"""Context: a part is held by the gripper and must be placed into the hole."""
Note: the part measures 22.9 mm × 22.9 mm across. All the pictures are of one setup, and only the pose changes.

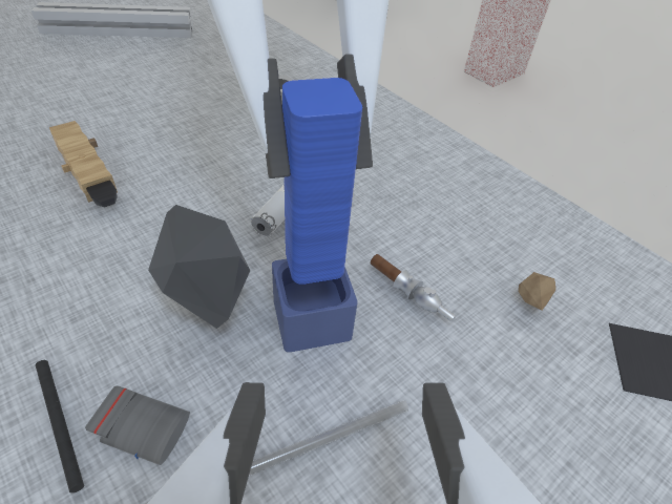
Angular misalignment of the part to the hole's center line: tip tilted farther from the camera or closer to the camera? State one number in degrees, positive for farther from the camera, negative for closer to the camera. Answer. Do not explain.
0
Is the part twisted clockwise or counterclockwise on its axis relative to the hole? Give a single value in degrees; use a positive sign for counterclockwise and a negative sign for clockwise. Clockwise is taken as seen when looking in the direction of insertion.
0

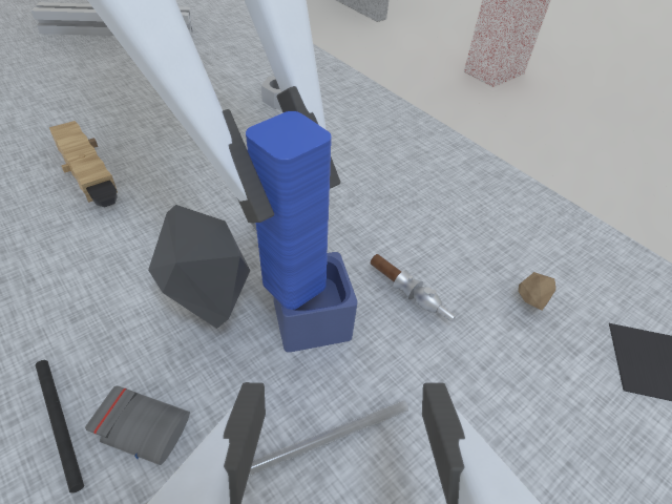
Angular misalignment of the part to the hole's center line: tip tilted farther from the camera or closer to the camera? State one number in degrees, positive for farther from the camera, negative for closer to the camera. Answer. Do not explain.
0
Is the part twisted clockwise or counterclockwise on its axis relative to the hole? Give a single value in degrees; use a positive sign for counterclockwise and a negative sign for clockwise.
27

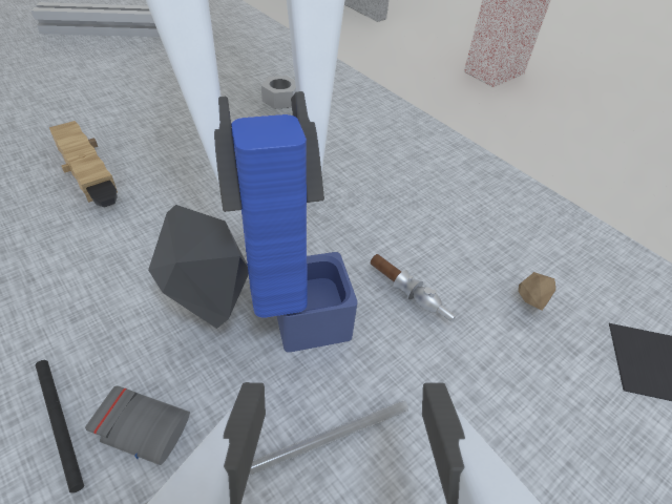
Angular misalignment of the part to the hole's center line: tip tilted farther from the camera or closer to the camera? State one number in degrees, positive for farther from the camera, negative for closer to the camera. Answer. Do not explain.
-6
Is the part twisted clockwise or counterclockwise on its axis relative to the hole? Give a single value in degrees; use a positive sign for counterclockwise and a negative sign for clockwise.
-1

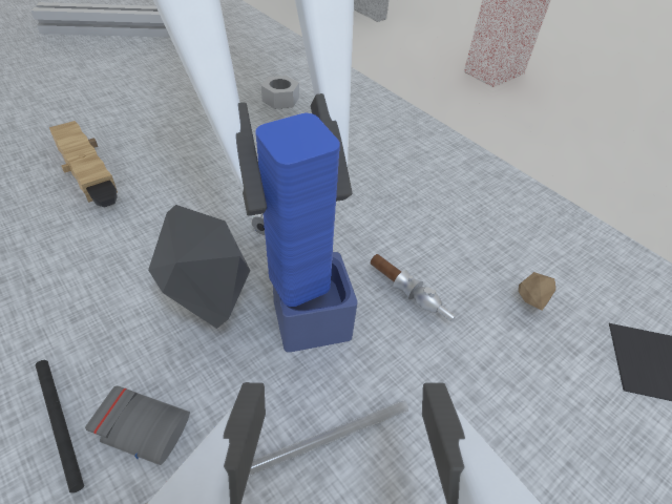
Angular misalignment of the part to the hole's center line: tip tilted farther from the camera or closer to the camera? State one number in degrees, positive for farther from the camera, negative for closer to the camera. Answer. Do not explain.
3
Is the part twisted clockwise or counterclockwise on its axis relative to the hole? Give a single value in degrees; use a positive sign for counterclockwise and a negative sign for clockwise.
15

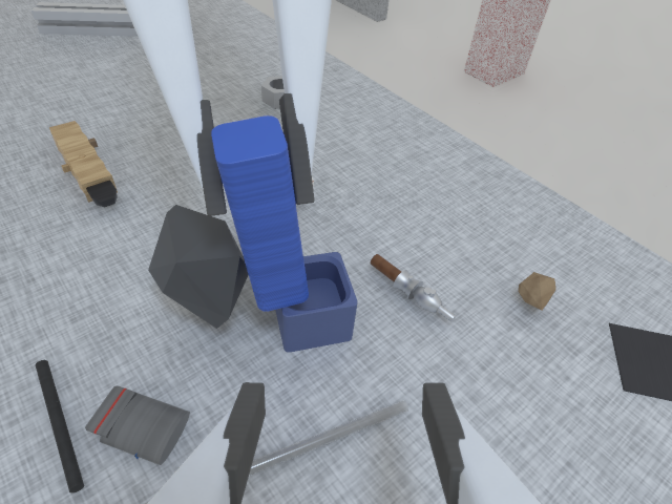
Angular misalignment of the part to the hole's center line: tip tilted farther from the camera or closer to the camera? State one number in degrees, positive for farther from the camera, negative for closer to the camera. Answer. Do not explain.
1
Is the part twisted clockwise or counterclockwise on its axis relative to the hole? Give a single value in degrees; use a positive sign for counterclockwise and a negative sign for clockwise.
1

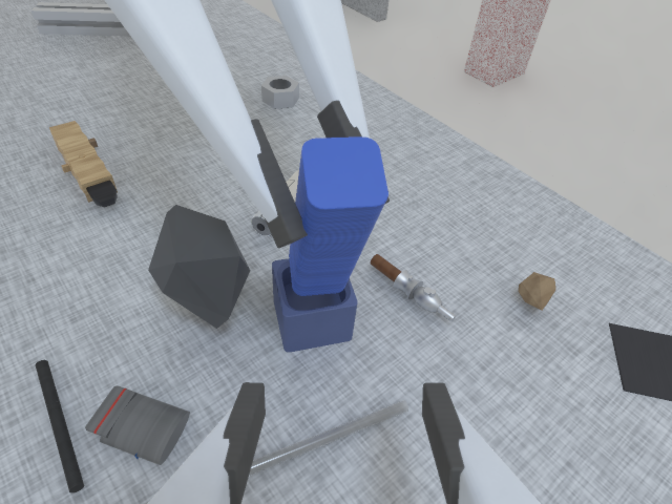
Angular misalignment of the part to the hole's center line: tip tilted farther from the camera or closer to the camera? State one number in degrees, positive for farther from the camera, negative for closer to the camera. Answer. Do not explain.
21
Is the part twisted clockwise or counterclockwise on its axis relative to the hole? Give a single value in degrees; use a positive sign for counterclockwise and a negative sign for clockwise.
-5
